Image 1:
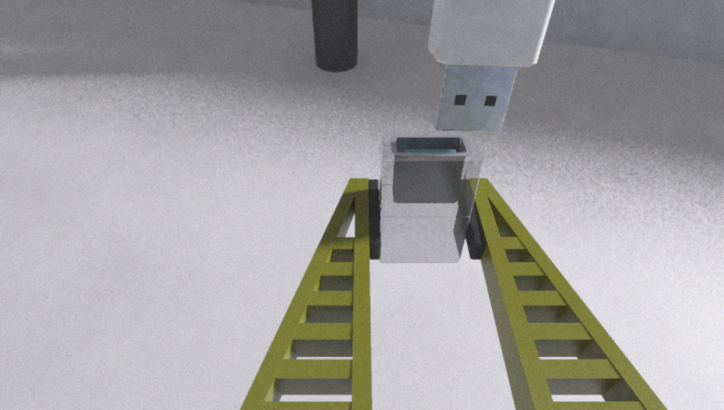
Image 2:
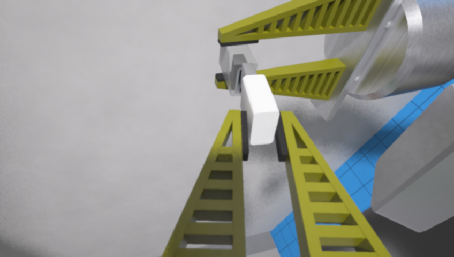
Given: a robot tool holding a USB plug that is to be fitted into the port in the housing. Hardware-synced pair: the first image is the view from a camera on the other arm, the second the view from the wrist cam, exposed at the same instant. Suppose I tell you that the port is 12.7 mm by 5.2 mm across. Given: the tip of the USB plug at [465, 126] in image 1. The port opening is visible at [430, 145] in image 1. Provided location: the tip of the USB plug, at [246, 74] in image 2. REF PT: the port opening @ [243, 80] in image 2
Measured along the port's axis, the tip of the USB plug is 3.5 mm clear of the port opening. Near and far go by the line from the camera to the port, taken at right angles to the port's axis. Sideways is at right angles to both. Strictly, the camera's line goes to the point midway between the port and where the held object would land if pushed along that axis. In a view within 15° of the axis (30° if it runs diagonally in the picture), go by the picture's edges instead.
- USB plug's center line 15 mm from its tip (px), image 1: [483, 39]
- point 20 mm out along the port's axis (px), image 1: [444, 33]
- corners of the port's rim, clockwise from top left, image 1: [395, 137], [461, 137], [467, 152], [397, 152]
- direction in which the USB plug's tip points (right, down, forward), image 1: [-0.05, 0.82, 0.57]
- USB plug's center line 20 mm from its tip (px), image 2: [256, 105]
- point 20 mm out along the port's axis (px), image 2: [257, 111]
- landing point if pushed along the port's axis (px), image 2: [244, 69]
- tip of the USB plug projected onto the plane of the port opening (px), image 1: [461, 143]

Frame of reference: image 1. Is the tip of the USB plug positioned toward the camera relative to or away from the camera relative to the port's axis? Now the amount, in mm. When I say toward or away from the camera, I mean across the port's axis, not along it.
2.1 mm away

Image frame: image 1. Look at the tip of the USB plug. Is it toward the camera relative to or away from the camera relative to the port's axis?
away

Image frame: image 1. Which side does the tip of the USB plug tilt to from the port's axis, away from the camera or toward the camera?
toward

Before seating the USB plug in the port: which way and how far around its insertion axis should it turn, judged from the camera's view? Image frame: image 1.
clockwise 4°

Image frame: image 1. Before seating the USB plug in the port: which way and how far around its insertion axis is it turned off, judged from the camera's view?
counterclockwise 4°

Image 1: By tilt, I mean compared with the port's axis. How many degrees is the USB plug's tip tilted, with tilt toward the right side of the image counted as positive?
-2°

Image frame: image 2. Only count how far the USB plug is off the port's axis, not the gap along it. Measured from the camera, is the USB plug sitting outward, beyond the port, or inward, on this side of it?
Inward

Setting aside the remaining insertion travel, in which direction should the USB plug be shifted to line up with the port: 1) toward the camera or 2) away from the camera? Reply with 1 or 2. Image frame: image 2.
2

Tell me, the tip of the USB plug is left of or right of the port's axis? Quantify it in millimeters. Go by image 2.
2.2 mm right
